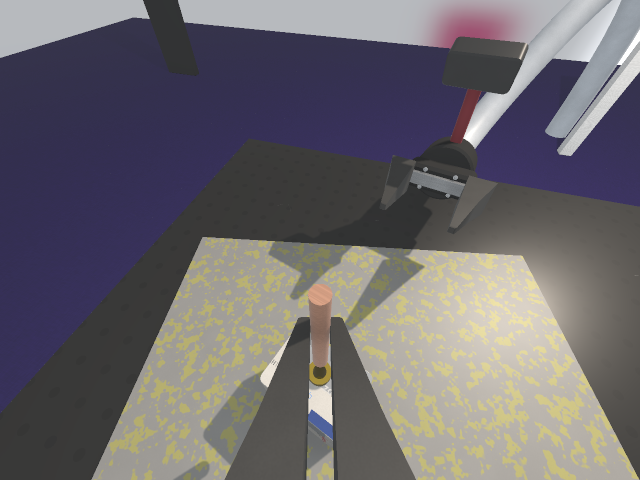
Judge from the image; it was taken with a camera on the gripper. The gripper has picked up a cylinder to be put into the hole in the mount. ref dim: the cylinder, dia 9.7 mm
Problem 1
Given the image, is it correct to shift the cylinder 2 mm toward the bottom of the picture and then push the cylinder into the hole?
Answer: Not yet. That move goes the wrong way. Shift the cylinder 2 mm toward the top of the picture. Then push it straight in.
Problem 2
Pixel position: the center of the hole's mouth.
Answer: [319, 371]
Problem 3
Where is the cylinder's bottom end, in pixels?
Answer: [320, 359]
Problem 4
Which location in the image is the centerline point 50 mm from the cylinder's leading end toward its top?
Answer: [320, 327]
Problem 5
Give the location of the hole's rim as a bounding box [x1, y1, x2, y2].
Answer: [312, 364, 326, 379]
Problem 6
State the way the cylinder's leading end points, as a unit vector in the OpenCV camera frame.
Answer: [0.00, 0.64, 0.77]
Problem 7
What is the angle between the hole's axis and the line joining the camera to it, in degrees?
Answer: 14 deg
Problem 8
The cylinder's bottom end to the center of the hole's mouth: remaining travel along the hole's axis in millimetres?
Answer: Can't tell exactly when looking along the axis: about 30 to 53 mm. A side view would settle it.
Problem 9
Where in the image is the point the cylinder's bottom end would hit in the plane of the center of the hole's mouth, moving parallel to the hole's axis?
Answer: [319, 375]
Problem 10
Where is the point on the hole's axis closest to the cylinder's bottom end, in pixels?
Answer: [320, 355]
